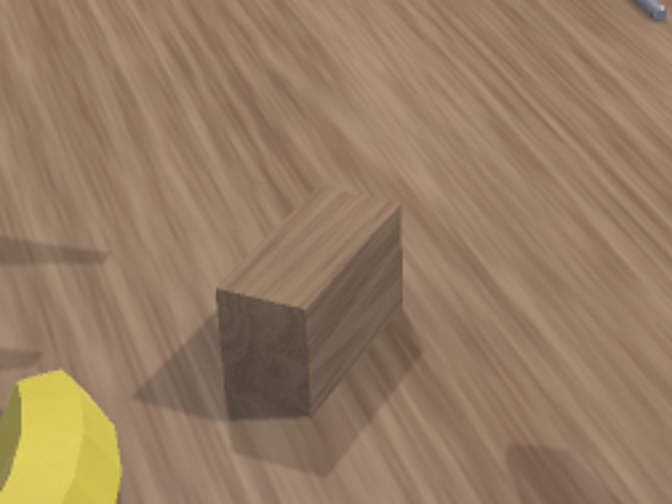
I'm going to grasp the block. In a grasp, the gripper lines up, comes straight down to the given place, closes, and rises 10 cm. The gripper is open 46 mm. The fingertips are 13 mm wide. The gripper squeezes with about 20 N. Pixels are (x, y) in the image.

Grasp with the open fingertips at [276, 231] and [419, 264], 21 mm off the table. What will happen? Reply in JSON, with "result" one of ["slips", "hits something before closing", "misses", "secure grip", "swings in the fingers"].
{"result": "secure grip"}
